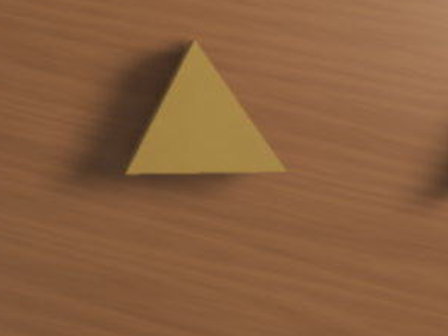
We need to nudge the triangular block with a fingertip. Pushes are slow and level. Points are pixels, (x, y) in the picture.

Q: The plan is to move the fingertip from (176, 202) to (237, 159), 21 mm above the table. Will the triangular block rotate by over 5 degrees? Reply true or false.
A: true
